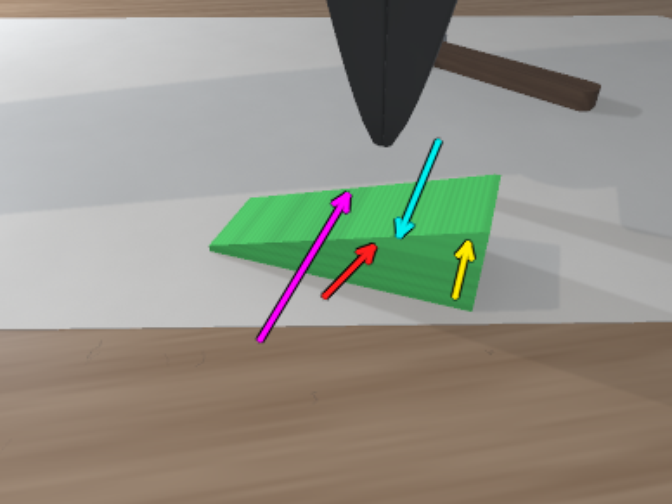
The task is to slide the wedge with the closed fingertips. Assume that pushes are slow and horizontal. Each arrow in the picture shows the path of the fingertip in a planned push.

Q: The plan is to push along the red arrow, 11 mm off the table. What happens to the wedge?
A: It slides along with almost no turn.
